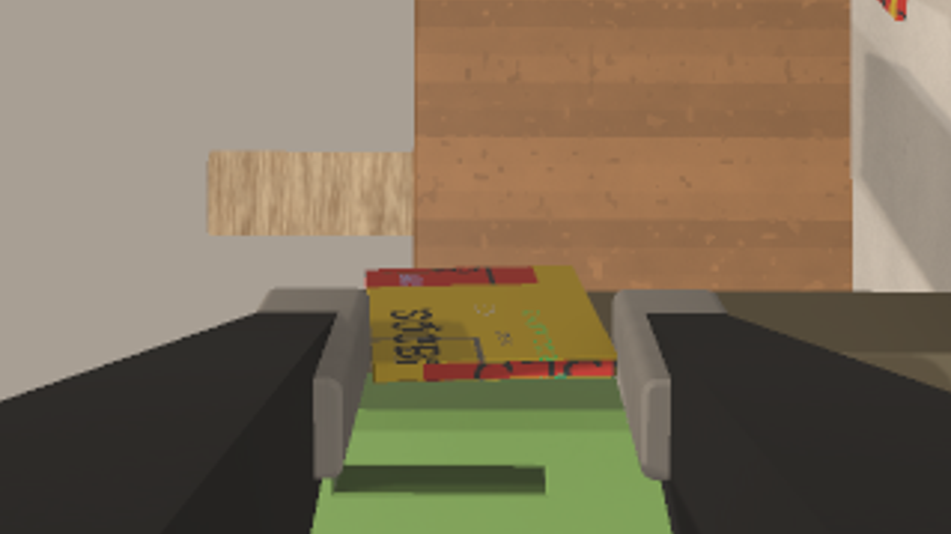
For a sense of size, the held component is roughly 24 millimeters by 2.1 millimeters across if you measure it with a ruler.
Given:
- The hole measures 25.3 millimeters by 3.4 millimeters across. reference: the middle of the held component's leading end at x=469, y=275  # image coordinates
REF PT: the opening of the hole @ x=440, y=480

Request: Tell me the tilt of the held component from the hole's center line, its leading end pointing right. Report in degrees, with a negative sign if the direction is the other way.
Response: -6

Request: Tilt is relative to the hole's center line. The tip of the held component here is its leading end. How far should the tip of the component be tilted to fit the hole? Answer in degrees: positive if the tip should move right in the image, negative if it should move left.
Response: +6°

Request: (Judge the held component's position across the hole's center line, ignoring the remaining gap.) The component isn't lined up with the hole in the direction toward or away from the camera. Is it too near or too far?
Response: Too near

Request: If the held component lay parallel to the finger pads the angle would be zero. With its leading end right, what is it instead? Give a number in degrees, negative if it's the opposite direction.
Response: -5

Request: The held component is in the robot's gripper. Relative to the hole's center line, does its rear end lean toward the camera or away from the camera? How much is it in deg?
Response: Away, 4°

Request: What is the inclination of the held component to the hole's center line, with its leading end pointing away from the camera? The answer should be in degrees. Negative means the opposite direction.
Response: -4

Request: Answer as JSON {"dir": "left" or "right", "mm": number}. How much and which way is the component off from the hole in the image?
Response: {"dir": "right", "mm": 2}

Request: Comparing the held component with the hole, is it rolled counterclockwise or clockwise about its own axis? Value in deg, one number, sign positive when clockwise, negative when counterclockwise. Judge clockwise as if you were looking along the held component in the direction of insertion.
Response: 0
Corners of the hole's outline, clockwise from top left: x=333, y=466, x=546, y=467, x=545, y=494, x=334, y=493
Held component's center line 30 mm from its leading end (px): x=494, y=363
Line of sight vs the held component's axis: 17°
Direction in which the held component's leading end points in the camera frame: [-0.10, -0.22, 0.97]
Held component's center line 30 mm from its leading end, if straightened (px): x=465, y=342
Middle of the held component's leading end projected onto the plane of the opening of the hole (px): x=469, y=273
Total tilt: 7°
